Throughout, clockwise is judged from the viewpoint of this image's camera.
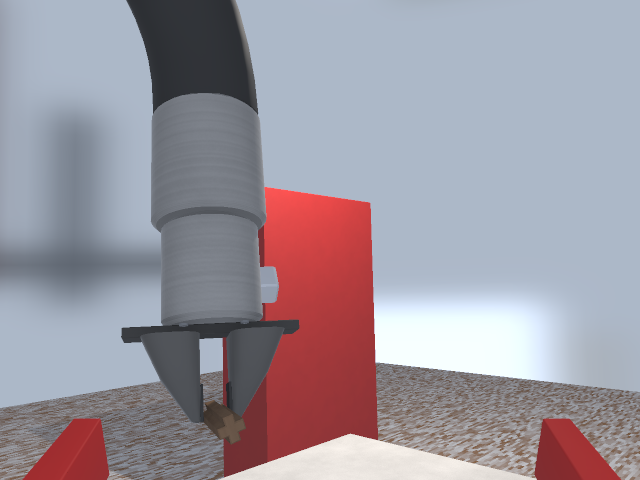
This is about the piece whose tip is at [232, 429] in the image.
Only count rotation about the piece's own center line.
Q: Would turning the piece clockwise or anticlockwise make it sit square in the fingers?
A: clockwise
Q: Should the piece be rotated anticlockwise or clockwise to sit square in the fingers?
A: clockwise
